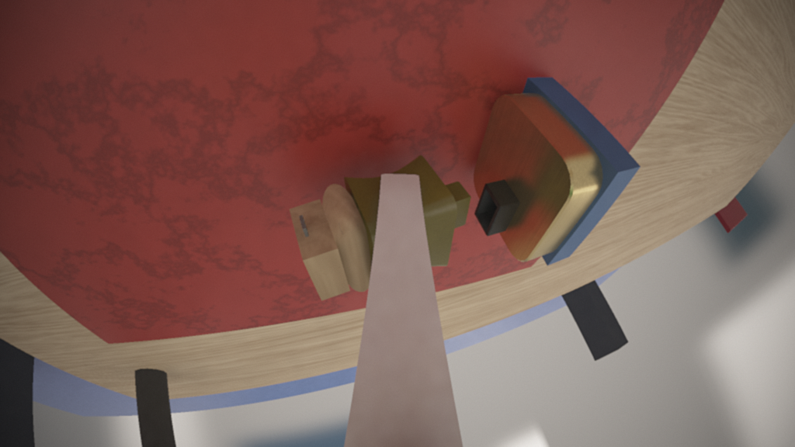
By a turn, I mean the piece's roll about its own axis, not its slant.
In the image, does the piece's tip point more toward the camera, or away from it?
away
